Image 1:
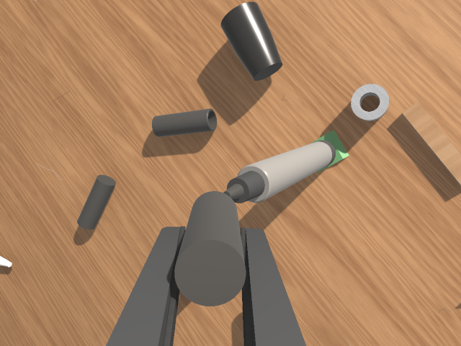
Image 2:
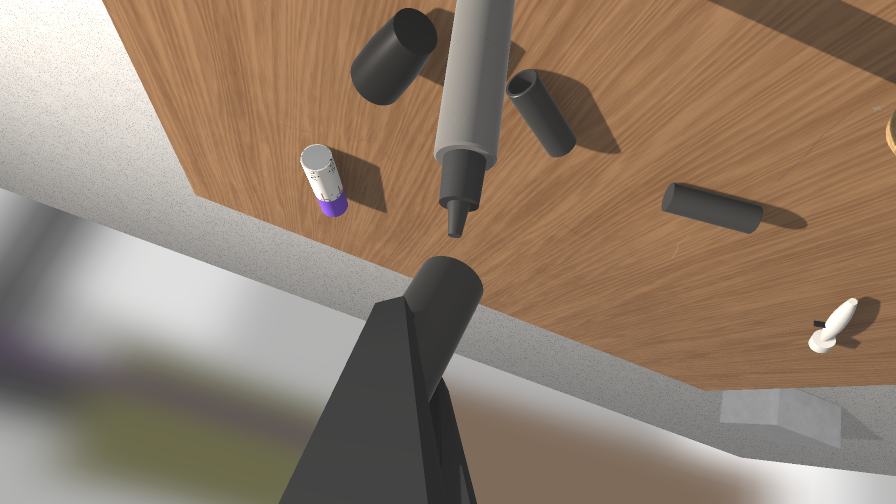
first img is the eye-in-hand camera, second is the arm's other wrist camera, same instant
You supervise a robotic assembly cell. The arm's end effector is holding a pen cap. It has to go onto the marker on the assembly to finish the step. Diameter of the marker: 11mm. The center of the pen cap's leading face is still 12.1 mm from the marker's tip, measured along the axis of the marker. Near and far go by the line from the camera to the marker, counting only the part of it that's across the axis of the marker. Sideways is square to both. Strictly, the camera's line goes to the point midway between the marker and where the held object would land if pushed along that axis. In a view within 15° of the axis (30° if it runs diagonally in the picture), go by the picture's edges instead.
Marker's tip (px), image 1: [226, 195]
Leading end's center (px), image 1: [214, 213]
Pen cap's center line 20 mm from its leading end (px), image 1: [213, 234]
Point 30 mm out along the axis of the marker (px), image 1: [172, 219]
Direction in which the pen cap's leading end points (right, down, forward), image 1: [-0.02, -0.18, 0.98]
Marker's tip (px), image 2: [454, 235]
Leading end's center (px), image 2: [452, 281]
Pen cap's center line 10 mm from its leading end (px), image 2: [434, 312]
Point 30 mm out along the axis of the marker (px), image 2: [437, 361]
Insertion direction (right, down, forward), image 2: [0.13, -0.95, 0.27]
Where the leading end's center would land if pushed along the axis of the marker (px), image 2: [458, 230]
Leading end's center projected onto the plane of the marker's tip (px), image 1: [233, 203]
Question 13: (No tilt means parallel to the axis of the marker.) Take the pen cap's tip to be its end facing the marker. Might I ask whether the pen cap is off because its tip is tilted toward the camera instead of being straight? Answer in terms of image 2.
No
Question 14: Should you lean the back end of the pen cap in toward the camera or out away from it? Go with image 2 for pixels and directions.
away
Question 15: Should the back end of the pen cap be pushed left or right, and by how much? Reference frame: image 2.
Right, 17.1°
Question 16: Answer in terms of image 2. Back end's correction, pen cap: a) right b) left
a
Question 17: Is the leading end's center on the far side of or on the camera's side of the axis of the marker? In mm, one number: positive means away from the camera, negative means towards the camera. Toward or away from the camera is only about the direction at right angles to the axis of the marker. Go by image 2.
-4
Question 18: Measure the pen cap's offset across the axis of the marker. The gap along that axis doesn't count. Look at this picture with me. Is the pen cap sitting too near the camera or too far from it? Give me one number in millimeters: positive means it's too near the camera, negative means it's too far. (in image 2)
+4 mm
